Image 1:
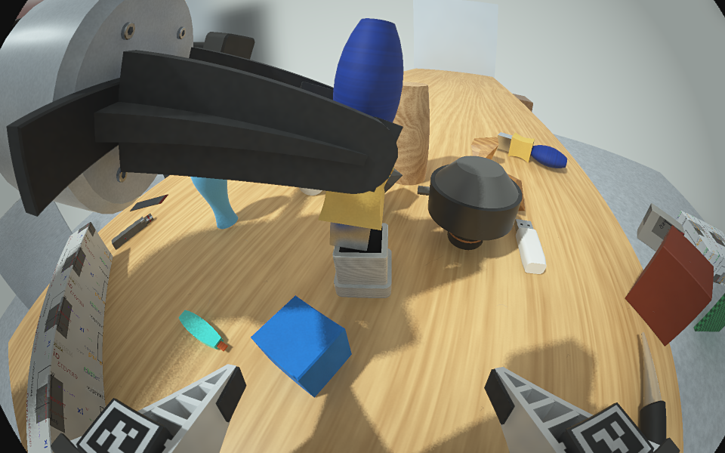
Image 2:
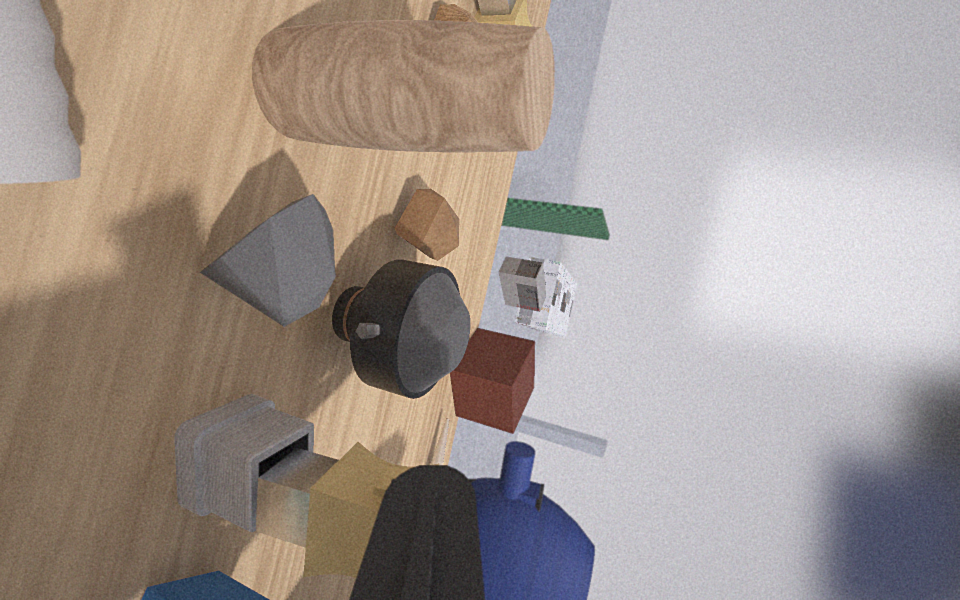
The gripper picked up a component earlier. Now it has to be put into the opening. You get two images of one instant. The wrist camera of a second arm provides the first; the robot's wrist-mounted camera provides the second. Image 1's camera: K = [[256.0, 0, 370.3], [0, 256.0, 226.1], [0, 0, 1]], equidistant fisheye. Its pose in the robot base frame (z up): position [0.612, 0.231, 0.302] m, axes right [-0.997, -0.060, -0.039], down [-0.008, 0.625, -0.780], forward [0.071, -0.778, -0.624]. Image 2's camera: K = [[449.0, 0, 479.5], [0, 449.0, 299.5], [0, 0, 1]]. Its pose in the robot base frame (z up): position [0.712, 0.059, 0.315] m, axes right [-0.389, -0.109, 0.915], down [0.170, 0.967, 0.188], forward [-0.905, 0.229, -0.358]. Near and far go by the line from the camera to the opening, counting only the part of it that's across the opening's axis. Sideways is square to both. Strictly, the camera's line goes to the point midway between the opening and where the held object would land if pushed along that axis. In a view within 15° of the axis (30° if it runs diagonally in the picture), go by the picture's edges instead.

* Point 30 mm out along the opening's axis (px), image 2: x=370, y=511
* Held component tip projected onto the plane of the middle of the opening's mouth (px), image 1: x=351, y=239
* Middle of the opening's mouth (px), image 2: x=284, y=474

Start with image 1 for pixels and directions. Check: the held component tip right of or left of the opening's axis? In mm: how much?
4.8 mm left

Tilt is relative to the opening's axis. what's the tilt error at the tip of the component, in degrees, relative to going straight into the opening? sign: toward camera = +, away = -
-4°

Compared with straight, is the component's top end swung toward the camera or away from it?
The top end is swung toward the camera.

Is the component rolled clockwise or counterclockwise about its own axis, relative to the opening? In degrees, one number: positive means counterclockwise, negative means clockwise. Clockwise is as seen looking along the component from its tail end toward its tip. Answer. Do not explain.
-2
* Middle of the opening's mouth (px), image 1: x=361, y=238

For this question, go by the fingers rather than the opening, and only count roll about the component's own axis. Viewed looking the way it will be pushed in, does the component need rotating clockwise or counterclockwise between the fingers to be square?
counterclockwise
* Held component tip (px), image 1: x=350, y=236

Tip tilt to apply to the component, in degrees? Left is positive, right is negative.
-9°
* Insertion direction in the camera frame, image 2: [-0.91, -0.19, 0.36]
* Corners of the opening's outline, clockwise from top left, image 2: x=258, y=462, x=308, y=432, x=307, y=485, x=258, y=521
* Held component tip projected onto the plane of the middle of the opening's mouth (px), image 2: x=271, y=485
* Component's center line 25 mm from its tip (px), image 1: x=356, y=189
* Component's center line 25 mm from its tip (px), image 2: x=357, y=512
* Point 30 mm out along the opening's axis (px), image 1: x=357, y=179
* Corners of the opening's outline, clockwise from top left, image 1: x=344, y=225, x=382, y=226, x=381, y=253, x=338, y=252
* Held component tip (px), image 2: x=276, y=487

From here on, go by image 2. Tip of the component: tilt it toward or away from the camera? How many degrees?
Away, 8°
